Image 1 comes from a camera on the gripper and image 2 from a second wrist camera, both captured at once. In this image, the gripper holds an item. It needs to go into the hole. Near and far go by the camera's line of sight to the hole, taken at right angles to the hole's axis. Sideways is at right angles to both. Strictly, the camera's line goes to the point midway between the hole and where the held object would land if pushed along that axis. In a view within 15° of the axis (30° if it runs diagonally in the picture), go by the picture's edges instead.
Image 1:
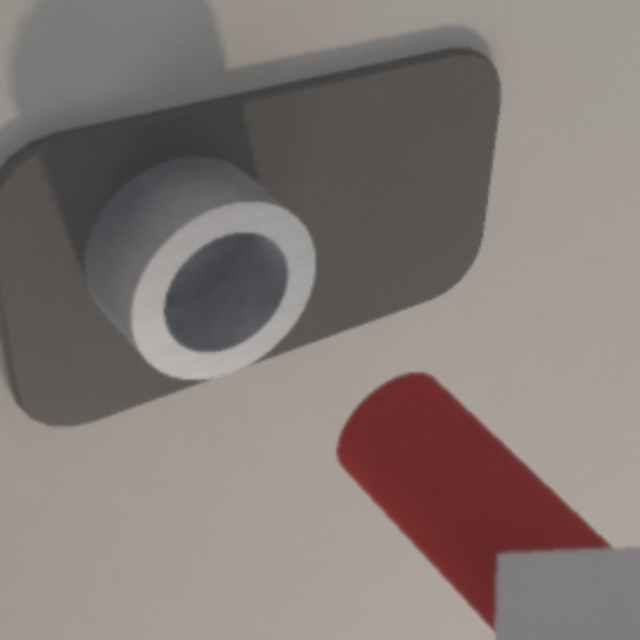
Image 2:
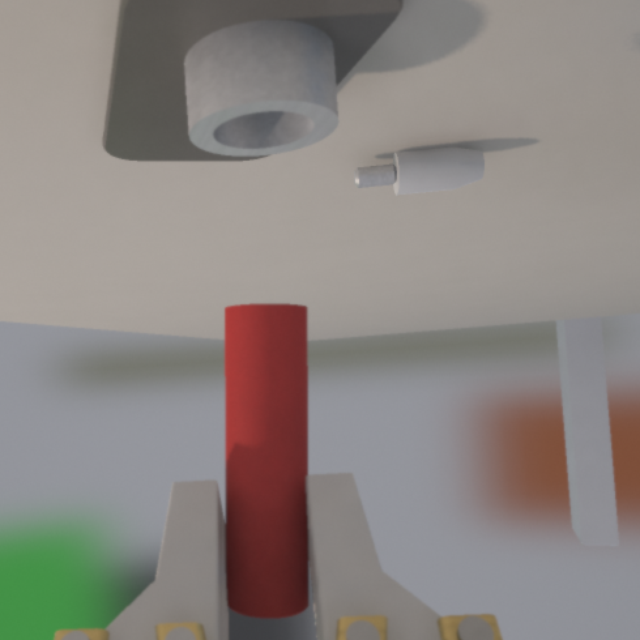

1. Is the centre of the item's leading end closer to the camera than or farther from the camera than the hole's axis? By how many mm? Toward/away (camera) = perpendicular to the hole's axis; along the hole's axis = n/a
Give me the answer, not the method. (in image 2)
3 mm farther
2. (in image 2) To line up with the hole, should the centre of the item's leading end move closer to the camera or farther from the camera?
closer
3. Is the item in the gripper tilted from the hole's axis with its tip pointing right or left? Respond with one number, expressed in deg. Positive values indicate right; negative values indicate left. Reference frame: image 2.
4
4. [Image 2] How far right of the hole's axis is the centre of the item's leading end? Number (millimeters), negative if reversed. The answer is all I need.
-2
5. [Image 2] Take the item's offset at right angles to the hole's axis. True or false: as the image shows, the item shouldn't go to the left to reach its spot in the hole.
True
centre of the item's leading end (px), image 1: (390, 424)
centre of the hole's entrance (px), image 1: (228, 293)
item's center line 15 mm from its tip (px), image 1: (471, 506)
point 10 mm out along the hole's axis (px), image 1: (269, 334)
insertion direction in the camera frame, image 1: [-0.64, -0.54, 0.55]
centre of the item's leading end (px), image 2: (265, 307)
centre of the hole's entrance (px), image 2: (263, 131)
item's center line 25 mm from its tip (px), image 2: (266, 448)
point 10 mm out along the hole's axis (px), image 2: (267, 187)
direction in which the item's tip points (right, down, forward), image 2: [0.00, -1.00, 0.02]
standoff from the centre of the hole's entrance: 31 mm
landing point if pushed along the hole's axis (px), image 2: (254, 138)
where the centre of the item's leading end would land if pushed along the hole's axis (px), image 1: (250, 291)
